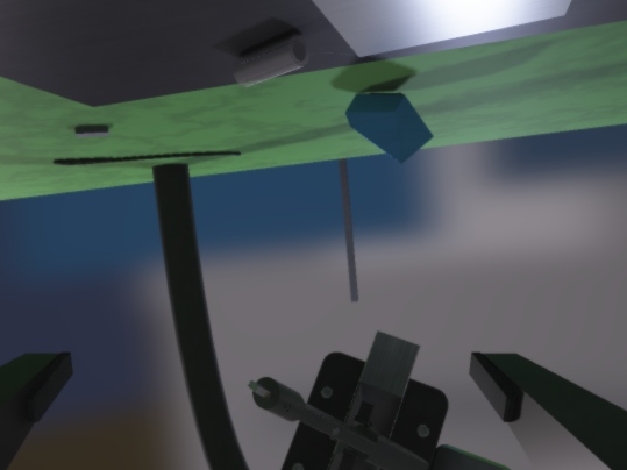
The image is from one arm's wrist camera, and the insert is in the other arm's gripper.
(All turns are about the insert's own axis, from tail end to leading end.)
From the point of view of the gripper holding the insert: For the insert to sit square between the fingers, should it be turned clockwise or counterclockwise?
clockwise

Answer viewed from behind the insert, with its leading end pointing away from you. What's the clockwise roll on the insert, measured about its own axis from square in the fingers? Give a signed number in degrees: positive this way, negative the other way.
-13

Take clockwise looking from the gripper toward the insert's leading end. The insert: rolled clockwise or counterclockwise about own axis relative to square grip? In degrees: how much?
counterclockwise, 13°
